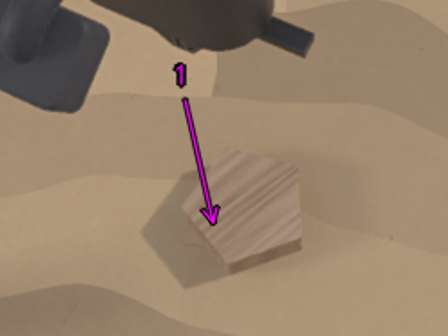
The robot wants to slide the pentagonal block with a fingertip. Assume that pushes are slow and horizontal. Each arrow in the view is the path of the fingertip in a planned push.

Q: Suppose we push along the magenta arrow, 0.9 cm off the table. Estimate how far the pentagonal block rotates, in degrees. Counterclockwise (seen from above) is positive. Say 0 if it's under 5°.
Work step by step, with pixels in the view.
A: The push goes from (185, 99) to (213, 222).
In the view, it goes mostly down.
The center of mass is at (247, 210).
The push's line passes left of the center of mass.
Pushing down, left of the center of mass, turns it counterclockwise.
Answer: 25
